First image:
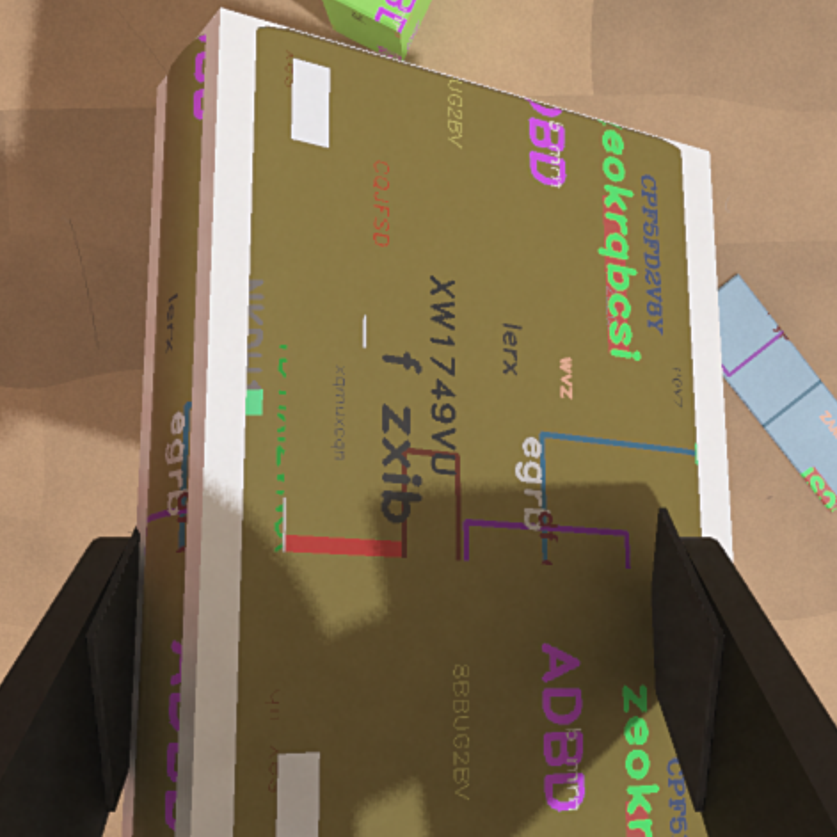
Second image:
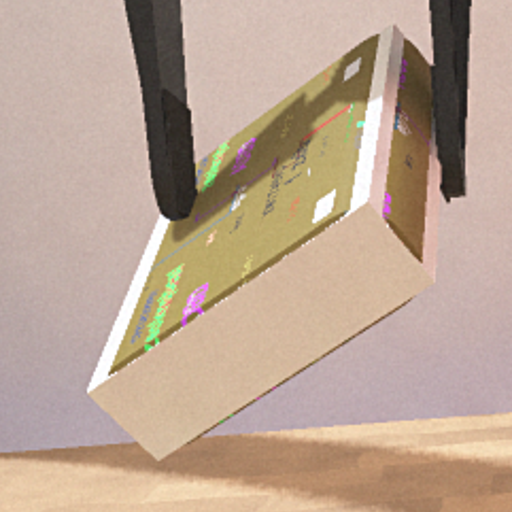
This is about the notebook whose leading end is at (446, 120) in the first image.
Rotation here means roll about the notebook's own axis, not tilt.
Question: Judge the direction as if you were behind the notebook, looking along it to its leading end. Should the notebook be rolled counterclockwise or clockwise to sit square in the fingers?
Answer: counterclockwise
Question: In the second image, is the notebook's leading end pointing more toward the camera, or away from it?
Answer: toward
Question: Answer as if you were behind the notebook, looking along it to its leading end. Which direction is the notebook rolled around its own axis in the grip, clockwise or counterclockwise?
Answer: clockwise
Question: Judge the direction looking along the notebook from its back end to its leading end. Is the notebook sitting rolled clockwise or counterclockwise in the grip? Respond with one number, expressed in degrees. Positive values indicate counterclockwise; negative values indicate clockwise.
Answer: -30
